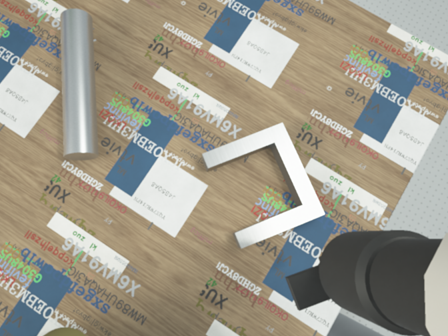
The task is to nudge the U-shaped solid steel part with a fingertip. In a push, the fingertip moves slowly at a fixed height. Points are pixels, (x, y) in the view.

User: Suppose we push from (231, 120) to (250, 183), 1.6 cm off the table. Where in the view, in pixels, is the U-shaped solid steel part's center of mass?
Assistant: (269, 181)

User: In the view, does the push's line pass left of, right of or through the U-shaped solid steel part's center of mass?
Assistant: Left of it

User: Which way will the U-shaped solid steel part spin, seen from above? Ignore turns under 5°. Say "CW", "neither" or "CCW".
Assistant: CCW
